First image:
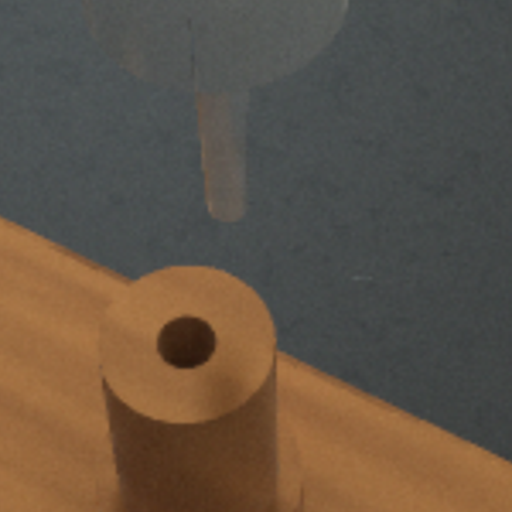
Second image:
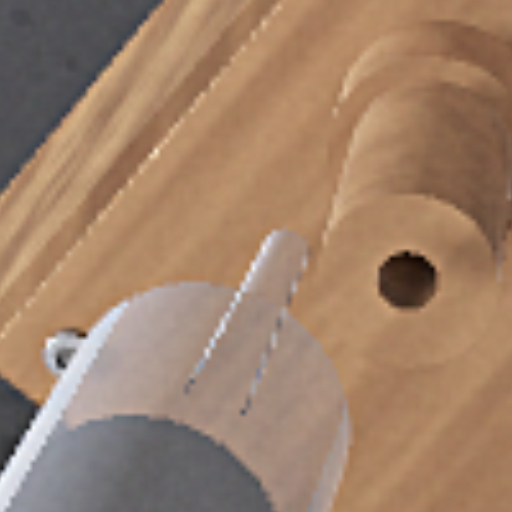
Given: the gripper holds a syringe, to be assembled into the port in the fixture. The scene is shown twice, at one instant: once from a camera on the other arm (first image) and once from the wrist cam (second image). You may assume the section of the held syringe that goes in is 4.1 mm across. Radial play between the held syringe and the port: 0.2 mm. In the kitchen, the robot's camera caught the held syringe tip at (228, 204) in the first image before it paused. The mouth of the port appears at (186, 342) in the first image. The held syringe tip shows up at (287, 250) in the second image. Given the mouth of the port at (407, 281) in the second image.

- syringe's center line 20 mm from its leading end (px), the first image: (218, 33)
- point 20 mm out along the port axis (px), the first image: (173, 199)
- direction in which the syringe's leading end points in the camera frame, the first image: [0.03, 0.68, 0.73]
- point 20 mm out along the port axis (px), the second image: (379, 418)
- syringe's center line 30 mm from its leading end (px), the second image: (183, 467)
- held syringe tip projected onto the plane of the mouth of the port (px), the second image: (297, 217)
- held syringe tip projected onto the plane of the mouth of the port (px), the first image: (230, 243)

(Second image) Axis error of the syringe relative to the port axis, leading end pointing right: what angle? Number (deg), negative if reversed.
4

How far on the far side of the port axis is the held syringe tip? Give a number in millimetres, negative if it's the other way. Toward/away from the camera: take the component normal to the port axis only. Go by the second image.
-2.7

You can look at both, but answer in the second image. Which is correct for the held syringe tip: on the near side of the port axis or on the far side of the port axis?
near side
